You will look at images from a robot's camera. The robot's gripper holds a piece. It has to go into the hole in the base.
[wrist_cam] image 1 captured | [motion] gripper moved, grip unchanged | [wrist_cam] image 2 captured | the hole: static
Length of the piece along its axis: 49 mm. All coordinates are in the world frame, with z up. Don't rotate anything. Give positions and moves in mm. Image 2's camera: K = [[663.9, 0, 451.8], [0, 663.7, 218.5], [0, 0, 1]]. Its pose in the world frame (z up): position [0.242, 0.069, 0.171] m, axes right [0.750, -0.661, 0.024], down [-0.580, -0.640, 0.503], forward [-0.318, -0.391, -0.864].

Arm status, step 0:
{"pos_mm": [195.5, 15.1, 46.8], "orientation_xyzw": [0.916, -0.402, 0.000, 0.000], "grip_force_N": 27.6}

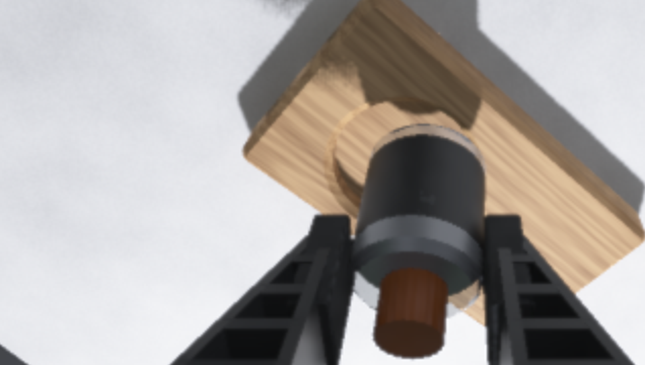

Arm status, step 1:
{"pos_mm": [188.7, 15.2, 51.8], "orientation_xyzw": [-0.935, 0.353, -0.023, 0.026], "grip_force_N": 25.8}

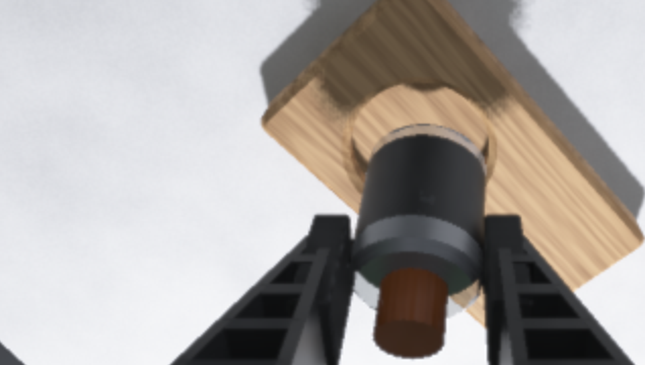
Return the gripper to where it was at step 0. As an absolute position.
[195.5, 15.1, 46.8]
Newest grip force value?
25.8 N
